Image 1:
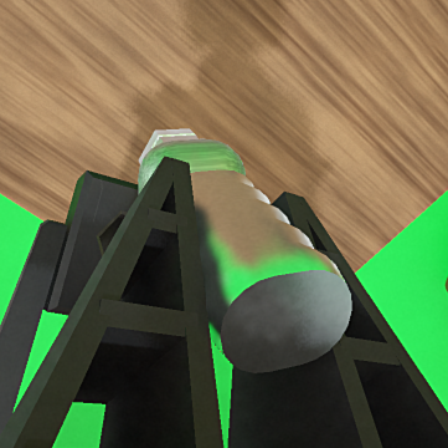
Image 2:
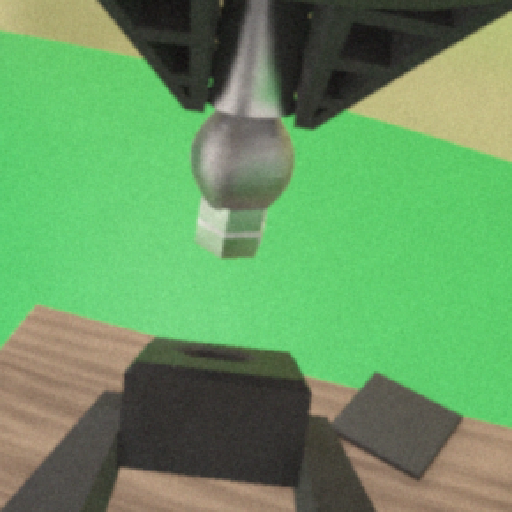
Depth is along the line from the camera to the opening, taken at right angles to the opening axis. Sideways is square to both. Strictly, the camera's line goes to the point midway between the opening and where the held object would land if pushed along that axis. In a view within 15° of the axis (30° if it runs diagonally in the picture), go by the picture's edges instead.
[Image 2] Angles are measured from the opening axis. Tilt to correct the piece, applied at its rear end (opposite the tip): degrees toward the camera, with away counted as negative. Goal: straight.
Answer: -28°

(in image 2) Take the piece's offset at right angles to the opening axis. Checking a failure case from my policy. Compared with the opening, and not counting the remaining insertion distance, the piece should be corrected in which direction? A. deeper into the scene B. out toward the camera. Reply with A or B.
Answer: B

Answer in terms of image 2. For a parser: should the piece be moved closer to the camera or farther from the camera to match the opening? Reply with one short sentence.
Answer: It should be moved closer to the camera.

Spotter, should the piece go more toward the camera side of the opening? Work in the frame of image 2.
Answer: Yes

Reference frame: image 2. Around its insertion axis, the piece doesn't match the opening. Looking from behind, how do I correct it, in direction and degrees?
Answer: Clockwise by 22°

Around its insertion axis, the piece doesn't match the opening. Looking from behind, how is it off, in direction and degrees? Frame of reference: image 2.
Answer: Counter-clockwise by 22°

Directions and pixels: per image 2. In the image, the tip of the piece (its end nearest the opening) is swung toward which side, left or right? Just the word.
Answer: left

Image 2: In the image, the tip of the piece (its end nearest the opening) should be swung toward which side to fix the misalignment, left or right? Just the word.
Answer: right
